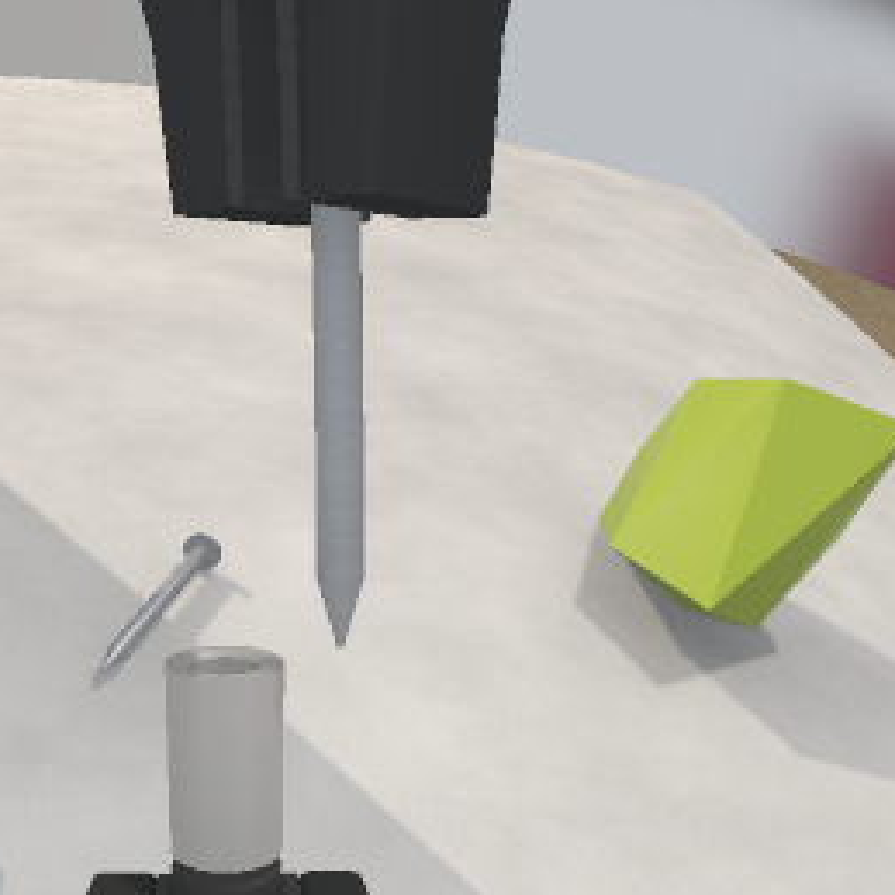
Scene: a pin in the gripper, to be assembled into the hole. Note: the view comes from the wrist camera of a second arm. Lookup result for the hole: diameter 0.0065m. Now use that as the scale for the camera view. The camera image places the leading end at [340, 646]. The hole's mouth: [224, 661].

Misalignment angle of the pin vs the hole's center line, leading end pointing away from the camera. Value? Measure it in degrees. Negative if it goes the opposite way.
-2

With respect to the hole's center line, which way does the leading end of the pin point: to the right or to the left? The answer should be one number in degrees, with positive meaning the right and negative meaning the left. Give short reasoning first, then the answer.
Leading end at [340, 646]
30 mm back along its center line: [337, 296]
If it were straight, that would be at [345, 296]
The difference has a component of 7.4 px to the left
At about 12.5 px/mm, that's 7.4 / 12.5 = 0.6 mm
Its back end leans asin(0.6 / 30) = 1° that way, so its leading end points to the right
Final answer: 1

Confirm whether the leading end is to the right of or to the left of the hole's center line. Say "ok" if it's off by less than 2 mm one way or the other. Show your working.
Leading end at [340, 646], hole at [224, 661]
Gap along the axis ≈ 1.7 mm
Pushed straight in, it lands at [339, 665]
Its miss has a component of 115.5 px to the right
Scale that way ≈ 11.52 px/mm
Offset = 115.5 / 11.52 = 10.0 mm
Final answer: Right

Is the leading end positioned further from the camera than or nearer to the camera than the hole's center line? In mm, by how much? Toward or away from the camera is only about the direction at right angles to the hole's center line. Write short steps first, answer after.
Leading end at [340, 646], hole at [224, 661]
Gap along the axis ≈ 1.7 mm
Pushed straight in, it lands at [339, 665]
Its miss has a component of 2.2 px nearer to the camera
Scale that way ≈ 3.33 px/mm
Offset = 2.2 / 3.33 = 0.7 mm
Final answer: 0.7 mm nearer
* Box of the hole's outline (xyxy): [187, 651, 261, 672]
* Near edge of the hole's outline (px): [222, 672]
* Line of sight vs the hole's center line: 73 degrees
